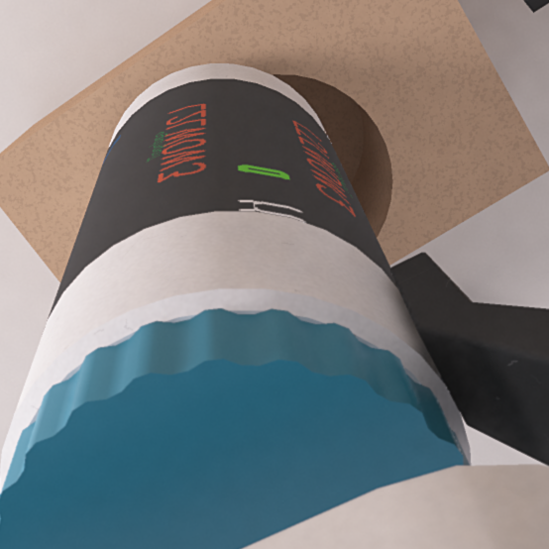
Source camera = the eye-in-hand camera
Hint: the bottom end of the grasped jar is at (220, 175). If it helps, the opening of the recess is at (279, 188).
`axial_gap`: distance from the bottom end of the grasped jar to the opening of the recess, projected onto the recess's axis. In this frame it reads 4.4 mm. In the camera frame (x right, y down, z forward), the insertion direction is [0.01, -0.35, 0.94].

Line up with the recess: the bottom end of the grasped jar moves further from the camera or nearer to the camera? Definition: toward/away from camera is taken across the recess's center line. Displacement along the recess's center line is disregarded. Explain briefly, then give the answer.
Leading end at (220, 175), recess at (279, 188)
Gap along the axis ≈ 4.4 mm
Pushed straight in, it lands at (220, 171)
Its miss has a component of 19.0 px nearer to the camera
Scale that way ≈ 3.26 px/mm
Offset = 19.0 / 3.26 = 5.8 mm
Answer: Further

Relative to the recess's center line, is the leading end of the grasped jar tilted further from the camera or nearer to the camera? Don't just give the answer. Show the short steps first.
If it were straight, the grasped jar would be seen about 15° from end-on
It's seen about 19° from end-on
Its tail end leans 19 - 15 = 4° further from the camera, so its leading end points nearer to the camera
Answer: Nearer

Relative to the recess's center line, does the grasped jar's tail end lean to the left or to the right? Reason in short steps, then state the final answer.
Leading end at (220, 175)
50 mm back along its center line: (223, 242)
If it were straight, that would be at (214, 229)
The difference has a component of 8.2 px to the right
At about 4.21 px/mm, that's 8.2 / 4.21 = 1.9 mm
Its tail end leans asin(1.9 / 50) = 2° that way, so its leading end points to the left
Answer: Right

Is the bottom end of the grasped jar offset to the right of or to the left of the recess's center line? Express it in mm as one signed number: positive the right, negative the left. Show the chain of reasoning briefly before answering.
Leading end at (220, 175), recess at (279, 188)
Gap along the axis ≈ 4.4 mm
Pushed straight in, it lands at (220, 171)
Its miss has a component of 58.7 px to the left
Scale that way ≈ 3.36 px/mm
Offset = 58.7 / 3.36 = 17.5 mm
Answer: -17.5

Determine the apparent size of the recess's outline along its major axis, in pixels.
225 px

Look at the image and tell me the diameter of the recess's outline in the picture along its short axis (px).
216 px

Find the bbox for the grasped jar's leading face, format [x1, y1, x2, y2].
[113, 69, 324, 270]

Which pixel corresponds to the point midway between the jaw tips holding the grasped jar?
(231, 400)

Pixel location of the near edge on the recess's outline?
(277, 74)

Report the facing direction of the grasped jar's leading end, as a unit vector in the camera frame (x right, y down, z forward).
[-0.04, -0.41, 0.91]
